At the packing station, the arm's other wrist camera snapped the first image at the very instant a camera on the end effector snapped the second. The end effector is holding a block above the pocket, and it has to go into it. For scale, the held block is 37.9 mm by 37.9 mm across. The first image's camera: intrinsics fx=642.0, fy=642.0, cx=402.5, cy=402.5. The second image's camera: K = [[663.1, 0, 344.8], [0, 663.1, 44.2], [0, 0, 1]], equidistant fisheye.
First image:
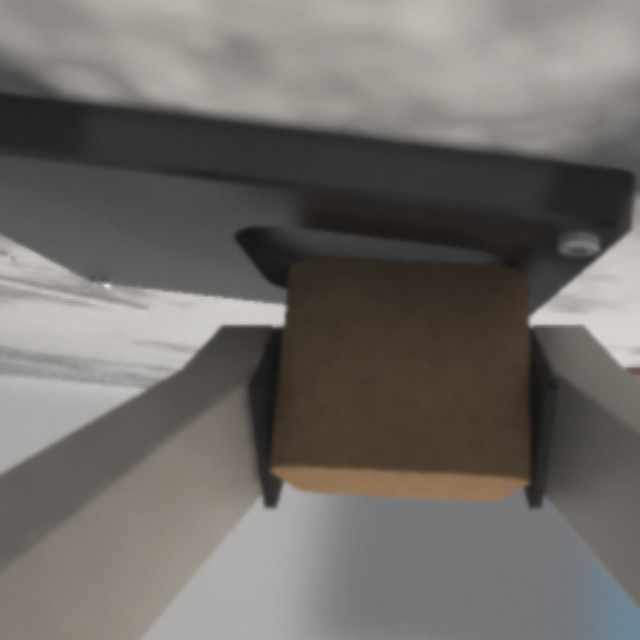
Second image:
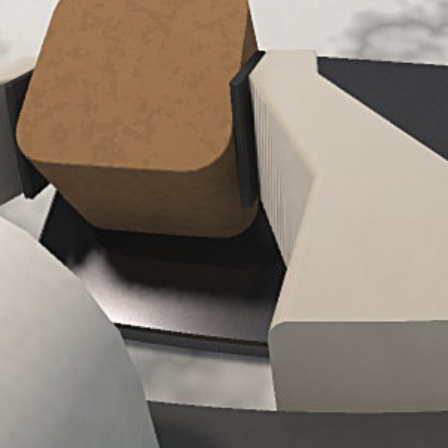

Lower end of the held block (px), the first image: (407, 308)
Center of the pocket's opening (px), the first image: (378, 277)
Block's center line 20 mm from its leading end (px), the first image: (402, 419)
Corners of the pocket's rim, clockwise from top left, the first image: (218, 219), (532, 256), (485, 316), (274, 291)
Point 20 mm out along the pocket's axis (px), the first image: (364, 391)
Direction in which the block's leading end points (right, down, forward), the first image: [0.05, -0.97, 0.23]
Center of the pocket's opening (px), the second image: (201, 170)
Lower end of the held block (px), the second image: (174, 148)
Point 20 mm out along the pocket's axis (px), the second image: (189, 110)
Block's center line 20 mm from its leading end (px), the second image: (149, 100)
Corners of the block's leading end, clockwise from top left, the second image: (110, 70), (271, 74), (255, 239), (74, 226)
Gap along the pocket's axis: 4 mm
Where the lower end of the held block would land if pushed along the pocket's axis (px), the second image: (177, 160)
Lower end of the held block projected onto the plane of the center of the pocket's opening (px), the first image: (410, 283)
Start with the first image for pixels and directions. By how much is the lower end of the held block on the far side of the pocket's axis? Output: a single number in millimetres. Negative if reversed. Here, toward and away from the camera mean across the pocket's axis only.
2
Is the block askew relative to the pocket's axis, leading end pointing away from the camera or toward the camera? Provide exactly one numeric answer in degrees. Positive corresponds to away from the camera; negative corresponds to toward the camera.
11
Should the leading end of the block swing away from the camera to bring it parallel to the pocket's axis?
No
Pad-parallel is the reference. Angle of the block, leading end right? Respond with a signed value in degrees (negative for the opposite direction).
3
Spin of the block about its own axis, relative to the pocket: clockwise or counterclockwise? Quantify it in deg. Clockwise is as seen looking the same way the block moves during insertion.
Counterclockwise, 1 deg
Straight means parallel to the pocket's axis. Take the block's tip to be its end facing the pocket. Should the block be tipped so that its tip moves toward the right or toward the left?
Its tip should move toward the right.
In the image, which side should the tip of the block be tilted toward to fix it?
Right
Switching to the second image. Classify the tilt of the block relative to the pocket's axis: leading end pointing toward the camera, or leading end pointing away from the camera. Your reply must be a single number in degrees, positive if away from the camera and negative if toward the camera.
8
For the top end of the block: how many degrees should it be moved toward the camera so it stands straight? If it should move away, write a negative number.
-8°
